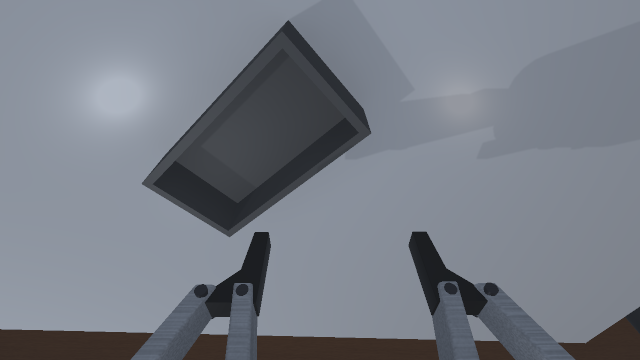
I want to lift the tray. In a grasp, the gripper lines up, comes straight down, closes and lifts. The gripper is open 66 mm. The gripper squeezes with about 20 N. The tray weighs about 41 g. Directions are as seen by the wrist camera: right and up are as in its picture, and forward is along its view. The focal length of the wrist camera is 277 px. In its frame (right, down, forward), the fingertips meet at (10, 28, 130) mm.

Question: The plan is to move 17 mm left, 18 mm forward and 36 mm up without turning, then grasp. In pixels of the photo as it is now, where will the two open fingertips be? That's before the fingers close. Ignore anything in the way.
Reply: (244, 165) and (367, 164)

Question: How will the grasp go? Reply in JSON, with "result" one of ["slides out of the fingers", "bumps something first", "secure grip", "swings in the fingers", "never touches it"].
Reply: {"result": "secure grip"}

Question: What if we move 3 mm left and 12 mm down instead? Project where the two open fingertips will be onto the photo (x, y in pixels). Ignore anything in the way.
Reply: (262, 265) and (403, 264)

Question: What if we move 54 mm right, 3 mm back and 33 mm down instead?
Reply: (386, 312) and (529, 311)
